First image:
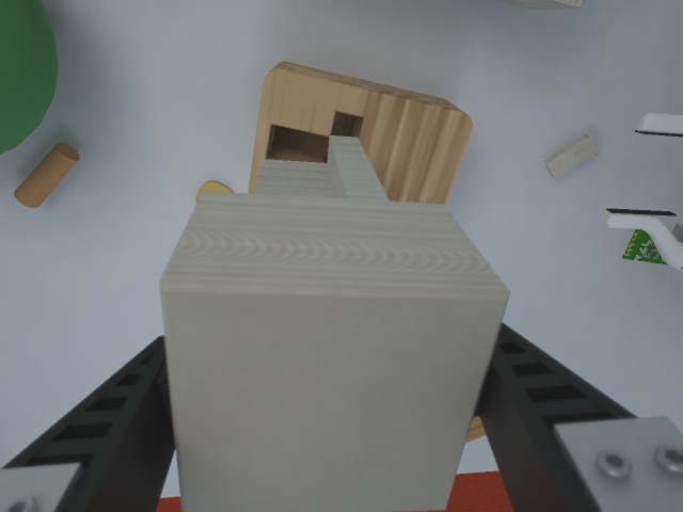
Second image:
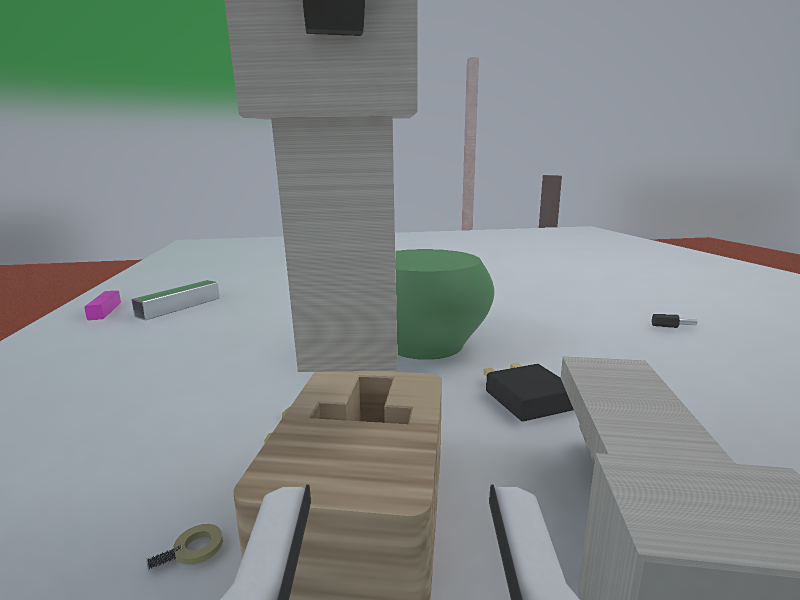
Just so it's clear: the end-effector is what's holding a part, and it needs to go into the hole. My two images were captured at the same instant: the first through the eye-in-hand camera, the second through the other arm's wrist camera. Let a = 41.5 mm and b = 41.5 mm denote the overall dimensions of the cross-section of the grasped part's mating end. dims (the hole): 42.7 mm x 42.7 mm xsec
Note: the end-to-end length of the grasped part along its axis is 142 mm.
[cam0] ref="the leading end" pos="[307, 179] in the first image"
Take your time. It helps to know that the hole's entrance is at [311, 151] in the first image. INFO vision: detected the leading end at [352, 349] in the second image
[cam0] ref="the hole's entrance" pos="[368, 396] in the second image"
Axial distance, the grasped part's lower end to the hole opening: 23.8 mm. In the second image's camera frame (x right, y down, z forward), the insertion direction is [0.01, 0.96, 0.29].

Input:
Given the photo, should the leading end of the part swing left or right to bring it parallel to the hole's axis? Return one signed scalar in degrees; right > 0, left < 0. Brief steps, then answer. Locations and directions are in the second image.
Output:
Leading end at [352, 349]
50 mm back along its center line: [346, 241]
If it were straight, that would be at [347, 240]
The difference has a component of 1.8 px left
At about 2.38 px/mm, that's 1.8 / 2.38 = 0.8 mm
Its rear end leans asin(0.8 / 50) = 1° that way, so its leading end points right
So: -1
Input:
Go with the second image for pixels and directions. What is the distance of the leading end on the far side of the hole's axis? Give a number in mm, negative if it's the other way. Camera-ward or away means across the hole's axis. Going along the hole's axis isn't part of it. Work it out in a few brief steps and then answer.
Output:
The second image: leading end at [352, 349], hole at [368, 396]
The first image: leading end at [307, 179], hole at [311, 151]
Let g be the gap along the axis, d the offset away from the second image's camera, and s the offset to the right in the second image
s ≈ -6.6 mm
In the second image it looks 21.5 mm out along the axis: 0.88 g + 0.47 d + 0.01 s = 21.5
In the first image it looks -0.3 mm across the axis (right is positive): -0.99 d - 0.13 s = -0.3
Solving: g = 23.9 mm, d = 1.2 mm
So: 1.2
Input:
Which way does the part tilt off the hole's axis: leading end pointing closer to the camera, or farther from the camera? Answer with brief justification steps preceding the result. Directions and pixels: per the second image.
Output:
If it were straight, the part would be seen about 68° from end-on
It's seen about 64° from end-on
Its rear end leans 68 - 64 = 4° closer to the camera, so its leading end points farther from the camera
So: farther
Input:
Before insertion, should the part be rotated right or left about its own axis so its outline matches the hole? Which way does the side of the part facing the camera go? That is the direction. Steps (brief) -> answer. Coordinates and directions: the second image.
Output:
Across its leading end, its midline runs from [306, 349] to [397, 348]
Matched to the hole, that would run from [308, 347] to [397, 350]
So it's rolled about 7° right
So: left
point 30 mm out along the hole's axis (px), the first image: [309, 169]
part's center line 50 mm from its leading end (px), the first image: [311, 224]
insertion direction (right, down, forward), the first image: [-0.03, -0.45, 0.89]
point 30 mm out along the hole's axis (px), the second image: [366, 336]
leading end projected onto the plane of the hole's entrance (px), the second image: [354, 395]
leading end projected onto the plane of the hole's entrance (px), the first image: [309, 164]
